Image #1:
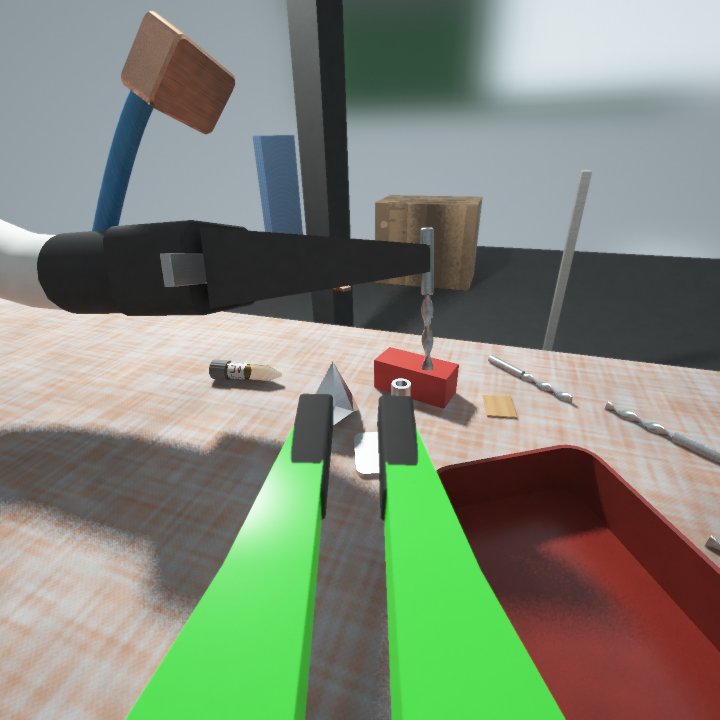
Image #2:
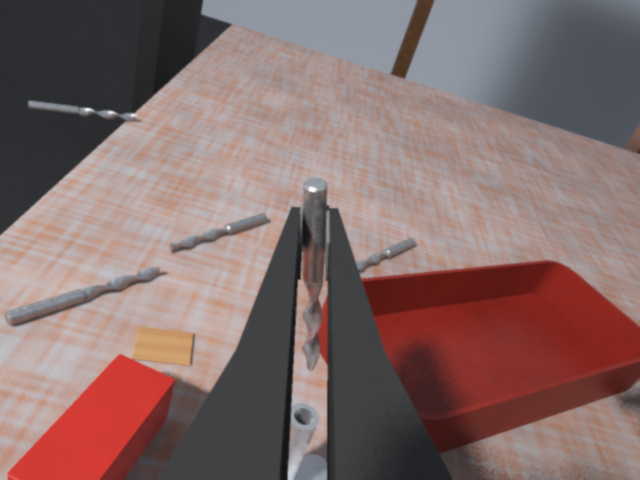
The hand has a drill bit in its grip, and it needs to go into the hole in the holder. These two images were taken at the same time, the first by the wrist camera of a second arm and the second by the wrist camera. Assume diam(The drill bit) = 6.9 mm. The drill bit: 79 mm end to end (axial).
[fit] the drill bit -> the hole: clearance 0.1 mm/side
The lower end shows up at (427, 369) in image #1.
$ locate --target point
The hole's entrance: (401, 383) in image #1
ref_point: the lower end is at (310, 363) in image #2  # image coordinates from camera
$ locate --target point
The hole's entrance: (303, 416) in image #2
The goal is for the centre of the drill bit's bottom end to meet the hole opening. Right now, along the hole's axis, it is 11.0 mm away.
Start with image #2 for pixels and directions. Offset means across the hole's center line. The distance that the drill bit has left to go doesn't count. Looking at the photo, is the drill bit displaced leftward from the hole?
Yes

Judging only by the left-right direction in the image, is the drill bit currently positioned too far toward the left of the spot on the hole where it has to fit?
Yes

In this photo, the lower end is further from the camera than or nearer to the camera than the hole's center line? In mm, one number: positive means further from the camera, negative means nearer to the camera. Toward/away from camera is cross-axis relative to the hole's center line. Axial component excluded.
14.3

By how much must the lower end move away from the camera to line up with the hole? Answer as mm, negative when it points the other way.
-14.3

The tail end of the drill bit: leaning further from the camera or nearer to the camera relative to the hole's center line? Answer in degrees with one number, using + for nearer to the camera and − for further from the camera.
9.0

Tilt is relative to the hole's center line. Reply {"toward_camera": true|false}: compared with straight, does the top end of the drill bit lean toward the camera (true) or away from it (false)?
{"toward_camera": true}

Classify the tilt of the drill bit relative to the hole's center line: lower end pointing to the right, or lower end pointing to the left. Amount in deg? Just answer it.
Right, 12.6 degrees

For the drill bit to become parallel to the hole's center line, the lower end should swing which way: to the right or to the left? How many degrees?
Left, 12.6 degrees

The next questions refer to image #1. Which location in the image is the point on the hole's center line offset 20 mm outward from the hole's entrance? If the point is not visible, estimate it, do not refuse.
(402, 354)

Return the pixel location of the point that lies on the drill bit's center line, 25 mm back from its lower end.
(427, 327)

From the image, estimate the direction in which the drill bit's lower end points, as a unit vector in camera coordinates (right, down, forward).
[0.04, 0.97, 0.23]

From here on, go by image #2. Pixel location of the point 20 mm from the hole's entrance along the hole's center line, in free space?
(319, 379)

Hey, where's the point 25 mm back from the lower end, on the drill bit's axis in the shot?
(311, 316)

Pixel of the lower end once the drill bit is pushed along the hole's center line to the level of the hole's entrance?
(302, 383)

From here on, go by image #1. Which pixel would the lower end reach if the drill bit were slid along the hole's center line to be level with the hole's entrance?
(426, 385)
